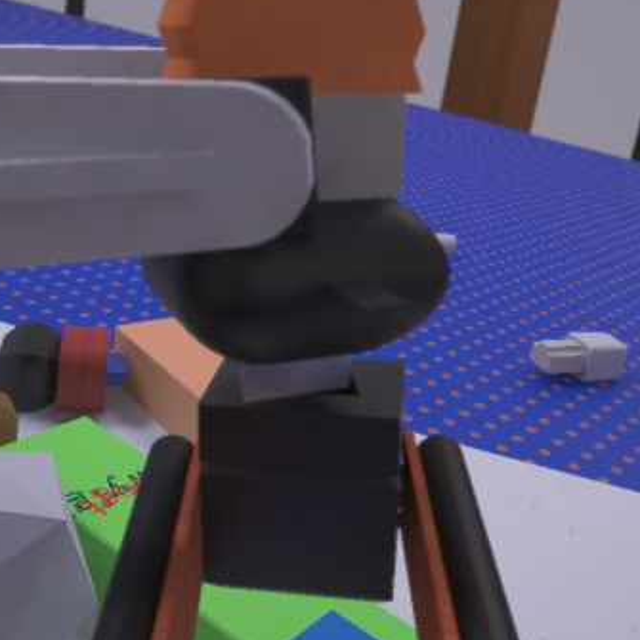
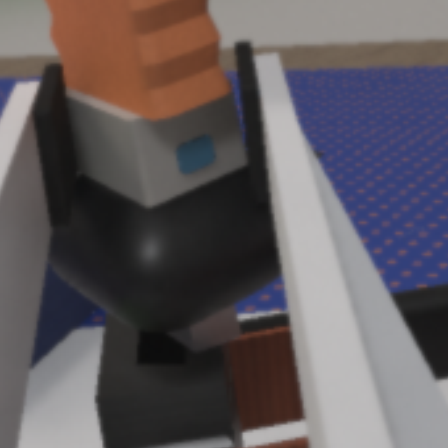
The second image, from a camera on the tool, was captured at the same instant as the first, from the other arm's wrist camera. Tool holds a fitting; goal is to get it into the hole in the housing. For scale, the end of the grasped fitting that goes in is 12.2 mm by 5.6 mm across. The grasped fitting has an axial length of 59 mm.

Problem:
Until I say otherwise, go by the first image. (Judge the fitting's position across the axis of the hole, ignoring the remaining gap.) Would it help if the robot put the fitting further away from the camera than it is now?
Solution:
Yes

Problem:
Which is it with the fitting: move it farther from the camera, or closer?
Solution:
Move it farther from the camera, 4.2 mm.

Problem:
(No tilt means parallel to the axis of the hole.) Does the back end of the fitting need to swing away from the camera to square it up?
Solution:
No

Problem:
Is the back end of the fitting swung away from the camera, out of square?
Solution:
Yes

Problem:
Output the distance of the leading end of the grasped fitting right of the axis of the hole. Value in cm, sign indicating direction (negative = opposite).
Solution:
-0.22

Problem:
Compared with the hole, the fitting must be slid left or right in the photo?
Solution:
Right

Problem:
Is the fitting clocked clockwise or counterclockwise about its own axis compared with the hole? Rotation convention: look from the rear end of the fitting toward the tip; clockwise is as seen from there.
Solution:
counterclockwise

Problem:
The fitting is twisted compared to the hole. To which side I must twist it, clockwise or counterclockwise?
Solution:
Clockwise

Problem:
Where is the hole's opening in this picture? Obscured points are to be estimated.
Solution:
(307, 381)

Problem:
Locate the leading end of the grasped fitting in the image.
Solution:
(287, 385)

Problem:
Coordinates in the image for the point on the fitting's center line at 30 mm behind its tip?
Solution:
(292, 107)

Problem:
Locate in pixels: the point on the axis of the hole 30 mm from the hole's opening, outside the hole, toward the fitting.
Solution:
(309, 117)

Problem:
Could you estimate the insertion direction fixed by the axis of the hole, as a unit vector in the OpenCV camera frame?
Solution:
[-0.01, 0.96, 0.28]

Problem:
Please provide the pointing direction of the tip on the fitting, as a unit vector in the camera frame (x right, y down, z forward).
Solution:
[-0.02, 0.97, 0.23]

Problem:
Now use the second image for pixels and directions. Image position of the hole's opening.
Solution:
(161, 340)

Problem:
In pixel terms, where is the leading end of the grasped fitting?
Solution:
(195, 330)

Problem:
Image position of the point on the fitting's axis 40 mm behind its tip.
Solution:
(127, 18)

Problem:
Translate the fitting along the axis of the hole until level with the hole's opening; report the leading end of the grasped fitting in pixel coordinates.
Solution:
(197, 341)

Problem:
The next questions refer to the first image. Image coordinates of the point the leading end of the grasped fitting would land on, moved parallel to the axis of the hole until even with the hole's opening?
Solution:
(287, 397)

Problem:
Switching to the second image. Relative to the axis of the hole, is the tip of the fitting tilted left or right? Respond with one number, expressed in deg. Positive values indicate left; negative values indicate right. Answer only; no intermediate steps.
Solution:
-3.1

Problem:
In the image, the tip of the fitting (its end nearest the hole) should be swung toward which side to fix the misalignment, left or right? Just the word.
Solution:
left
